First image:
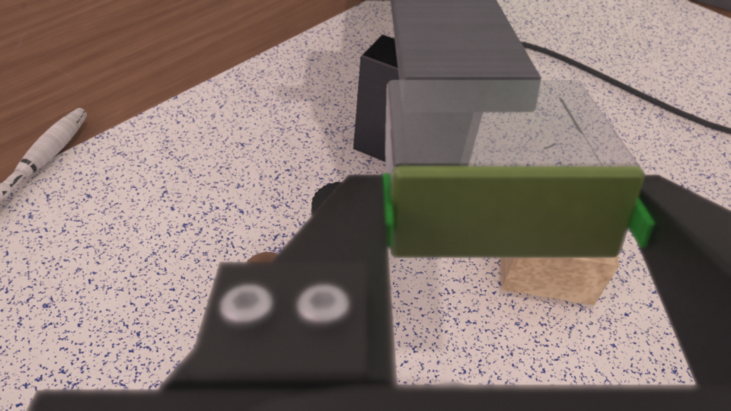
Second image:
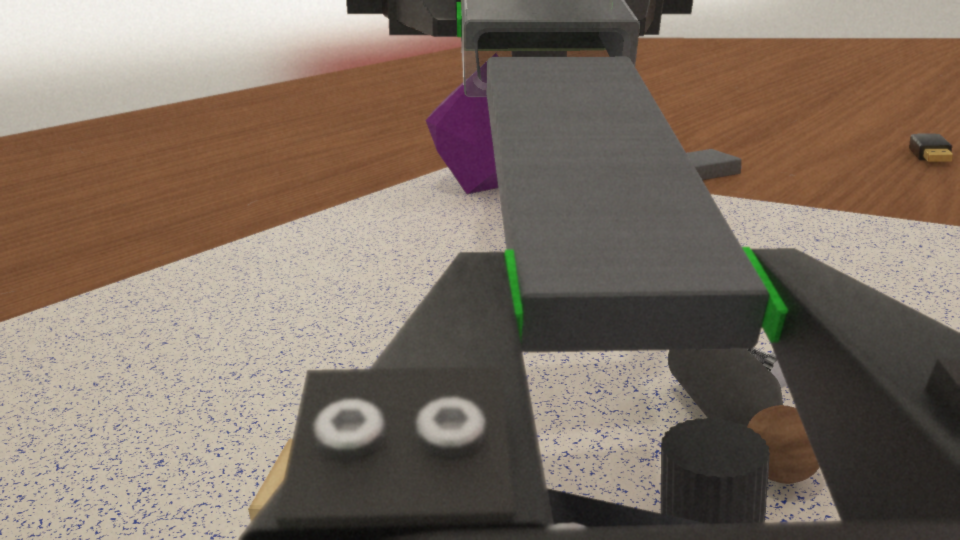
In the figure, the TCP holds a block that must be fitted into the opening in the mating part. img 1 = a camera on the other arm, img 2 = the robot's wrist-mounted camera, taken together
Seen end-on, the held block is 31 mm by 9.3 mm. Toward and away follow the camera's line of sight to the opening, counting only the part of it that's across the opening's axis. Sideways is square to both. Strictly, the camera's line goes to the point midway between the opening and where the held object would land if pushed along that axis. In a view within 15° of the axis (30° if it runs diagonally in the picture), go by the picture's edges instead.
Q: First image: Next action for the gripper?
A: It's lined up and straight, so guide it straight in.
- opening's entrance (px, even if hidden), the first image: (479, 119)
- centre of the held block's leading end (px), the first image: (470, 94)
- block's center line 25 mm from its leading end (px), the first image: (457, 53)
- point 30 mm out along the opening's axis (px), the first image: (461, 64)
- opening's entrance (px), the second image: (550, 59)
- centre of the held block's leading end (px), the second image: (557, 77)
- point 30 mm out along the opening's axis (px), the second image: (567, 110)
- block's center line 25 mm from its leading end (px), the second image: (573, 122)
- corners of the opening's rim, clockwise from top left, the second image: (477, 34), (626, 33), (620, 84), (477, 85)
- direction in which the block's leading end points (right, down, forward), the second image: [-0.04, -0.55, 0.83]
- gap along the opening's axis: 12 mm
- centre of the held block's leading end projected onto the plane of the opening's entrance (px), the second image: (551, 59)
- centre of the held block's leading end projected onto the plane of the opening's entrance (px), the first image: (478, 118)
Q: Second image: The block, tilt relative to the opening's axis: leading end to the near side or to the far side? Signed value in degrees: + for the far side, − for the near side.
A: 0
